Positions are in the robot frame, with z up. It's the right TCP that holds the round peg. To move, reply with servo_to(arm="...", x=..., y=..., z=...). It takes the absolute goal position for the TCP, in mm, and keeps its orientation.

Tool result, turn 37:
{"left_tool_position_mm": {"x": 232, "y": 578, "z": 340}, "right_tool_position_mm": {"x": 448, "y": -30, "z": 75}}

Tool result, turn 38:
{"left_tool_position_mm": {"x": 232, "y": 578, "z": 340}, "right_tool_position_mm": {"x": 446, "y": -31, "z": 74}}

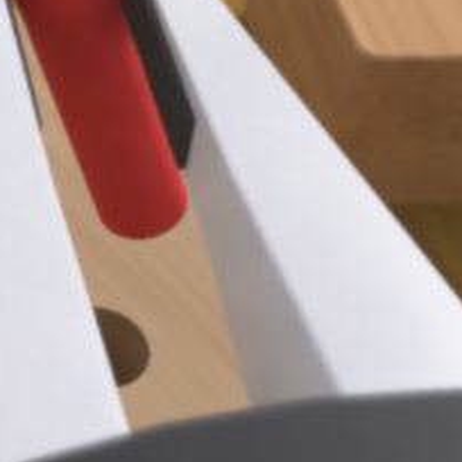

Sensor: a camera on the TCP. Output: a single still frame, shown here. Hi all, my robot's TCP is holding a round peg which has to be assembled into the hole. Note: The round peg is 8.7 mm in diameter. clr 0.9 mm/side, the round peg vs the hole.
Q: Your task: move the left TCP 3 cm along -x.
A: servo_to(arm="left", x=202, y=578, z=340)
